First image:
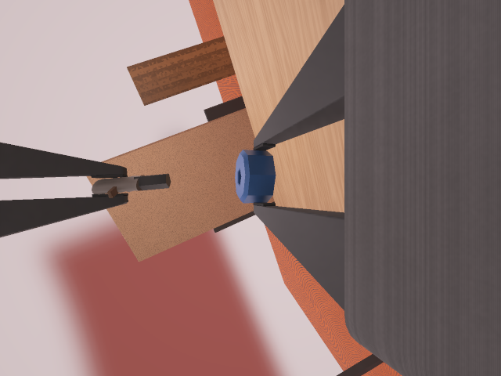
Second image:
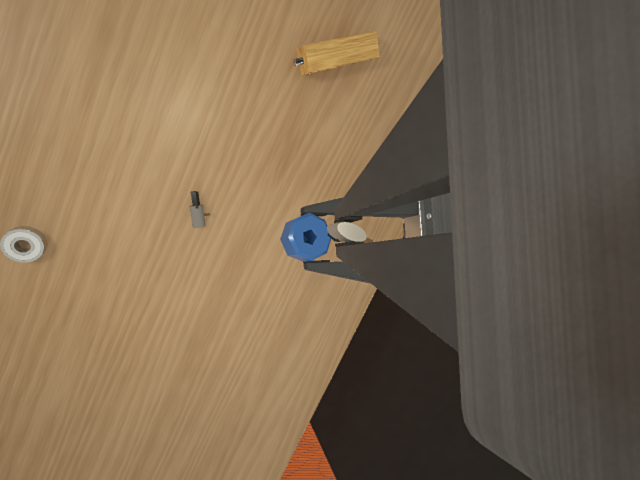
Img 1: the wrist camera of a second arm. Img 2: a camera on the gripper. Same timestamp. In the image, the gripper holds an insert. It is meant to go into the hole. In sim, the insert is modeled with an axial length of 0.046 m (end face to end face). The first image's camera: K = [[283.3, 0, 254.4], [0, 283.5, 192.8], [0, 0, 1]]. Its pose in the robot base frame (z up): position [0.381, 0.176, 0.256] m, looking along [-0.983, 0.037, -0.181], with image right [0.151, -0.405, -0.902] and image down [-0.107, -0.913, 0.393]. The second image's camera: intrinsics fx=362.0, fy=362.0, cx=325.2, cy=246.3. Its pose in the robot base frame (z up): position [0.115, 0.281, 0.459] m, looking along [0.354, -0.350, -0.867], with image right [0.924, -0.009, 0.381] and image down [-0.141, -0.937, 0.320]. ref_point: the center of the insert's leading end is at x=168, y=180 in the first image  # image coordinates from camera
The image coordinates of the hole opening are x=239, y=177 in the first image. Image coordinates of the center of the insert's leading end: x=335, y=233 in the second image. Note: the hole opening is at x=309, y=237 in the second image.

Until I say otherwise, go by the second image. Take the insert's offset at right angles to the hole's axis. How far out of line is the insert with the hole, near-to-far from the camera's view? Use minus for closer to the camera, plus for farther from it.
-5 mm
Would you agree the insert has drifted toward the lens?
Yes
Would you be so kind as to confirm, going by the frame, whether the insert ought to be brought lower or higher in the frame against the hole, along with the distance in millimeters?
Higher, 1 mm
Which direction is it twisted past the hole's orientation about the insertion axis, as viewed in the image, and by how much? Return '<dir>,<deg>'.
clockwise,25.2
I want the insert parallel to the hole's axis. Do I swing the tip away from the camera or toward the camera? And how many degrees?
19.7° toward
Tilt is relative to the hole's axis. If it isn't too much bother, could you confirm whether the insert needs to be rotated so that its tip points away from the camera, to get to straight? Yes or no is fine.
No
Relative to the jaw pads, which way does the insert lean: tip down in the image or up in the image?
Up
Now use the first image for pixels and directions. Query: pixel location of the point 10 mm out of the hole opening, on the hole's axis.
x=224, y=177
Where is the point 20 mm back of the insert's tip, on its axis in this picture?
x=137, y=183
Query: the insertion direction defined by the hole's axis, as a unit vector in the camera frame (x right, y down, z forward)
[0.96, 0.00, 0.27]
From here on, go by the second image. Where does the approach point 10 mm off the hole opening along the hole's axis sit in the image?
x=316, y=235
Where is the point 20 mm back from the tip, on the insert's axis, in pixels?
x=341, y=232
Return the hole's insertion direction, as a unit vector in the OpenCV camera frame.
[-0.46, 0.08, 0.88]
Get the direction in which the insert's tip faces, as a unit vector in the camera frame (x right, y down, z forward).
[-0.15, -0.02, 0.99]
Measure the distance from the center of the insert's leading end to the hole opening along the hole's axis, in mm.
45
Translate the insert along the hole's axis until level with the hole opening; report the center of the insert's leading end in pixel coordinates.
x=304, y=240
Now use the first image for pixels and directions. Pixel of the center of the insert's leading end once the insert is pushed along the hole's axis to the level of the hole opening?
x=237, y=181
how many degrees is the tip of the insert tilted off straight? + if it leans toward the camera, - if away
+18.8°
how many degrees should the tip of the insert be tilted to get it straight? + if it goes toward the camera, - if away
-18.8°
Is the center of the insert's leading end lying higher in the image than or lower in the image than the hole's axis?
Lower
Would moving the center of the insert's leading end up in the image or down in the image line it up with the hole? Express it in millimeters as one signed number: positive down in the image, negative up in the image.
-3
